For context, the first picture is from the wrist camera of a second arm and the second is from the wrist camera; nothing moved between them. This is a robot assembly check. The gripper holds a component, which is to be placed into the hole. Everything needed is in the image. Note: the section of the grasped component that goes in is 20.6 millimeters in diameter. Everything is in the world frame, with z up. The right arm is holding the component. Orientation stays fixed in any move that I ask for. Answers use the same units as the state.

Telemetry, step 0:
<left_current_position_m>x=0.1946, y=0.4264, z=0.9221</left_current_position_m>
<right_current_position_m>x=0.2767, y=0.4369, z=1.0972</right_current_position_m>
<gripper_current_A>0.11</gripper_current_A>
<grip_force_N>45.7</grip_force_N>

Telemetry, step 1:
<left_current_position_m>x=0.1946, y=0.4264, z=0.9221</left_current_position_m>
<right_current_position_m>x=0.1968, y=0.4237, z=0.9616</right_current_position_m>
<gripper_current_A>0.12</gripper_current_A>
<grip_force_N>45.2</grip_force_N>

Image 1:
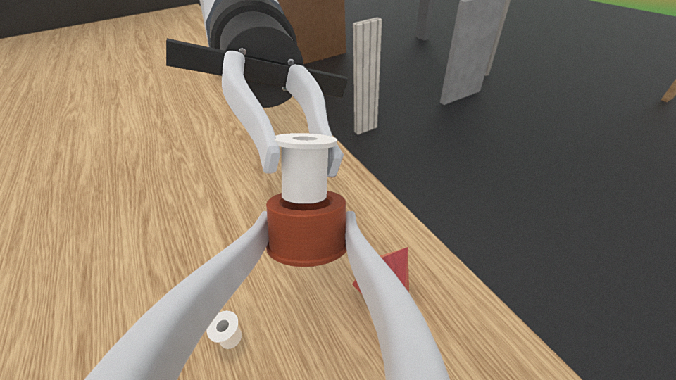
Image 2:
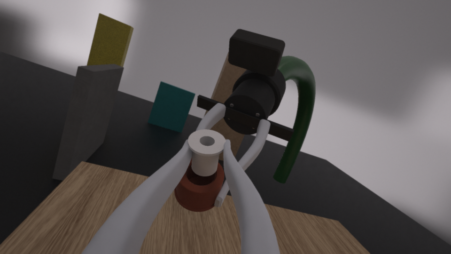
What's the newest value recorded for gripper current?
0.12 A

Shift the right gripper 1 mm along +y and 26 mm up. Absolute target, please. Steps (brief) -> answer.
Now at x=0.1968, y=0.4237, z=0.9616
Move by x=0.0000, y=0.0010, z=0.0260
x: 0.1968 + 0.0000 = 0.1968
y: 0.4237 + 0.0010 = 0.4247
z: 0.9616 + 0.0260 = 0.9876
So: x=0.1968, y=0.4247, z=0.9876
